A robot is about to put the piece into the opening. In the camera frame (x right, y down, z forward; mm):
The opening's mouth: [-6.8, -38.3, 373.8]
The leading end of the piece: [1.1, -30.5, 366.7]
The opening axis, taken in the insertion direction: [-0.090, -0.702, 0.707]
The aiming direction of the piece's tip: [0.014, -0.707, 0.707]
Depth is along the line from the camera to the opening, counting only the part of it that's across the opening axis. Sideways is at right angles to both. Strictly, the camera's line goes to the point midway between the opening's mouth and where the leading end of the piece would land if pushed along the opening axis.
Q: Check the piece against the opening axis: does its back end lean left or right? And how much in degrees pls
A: 6° left
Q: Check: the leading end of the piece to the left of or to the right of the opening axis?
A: Right
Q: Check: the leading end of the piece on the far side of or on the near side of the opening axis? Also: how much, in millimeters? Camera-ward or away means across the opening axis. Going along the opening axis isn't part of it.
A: 1.2 mm to the far side
